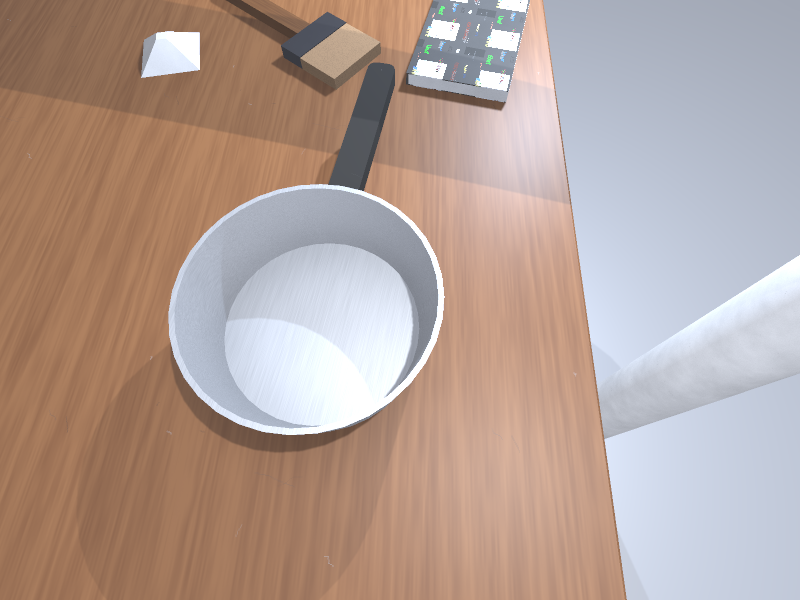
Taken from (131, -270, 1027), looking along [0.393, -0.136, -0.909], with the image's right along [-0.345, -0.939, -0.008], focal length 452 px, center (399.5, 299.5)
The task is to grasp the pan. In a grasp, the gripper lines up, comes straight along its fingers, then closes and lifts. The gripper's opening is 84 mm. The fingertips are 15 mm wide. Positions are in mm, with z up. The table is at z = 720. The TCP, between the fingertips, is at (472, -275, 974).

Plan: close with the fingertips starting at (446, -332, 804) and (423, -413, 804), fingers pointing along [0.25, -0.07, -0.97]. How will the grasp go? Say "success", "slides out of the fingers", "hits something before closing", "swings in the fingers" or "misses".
misses
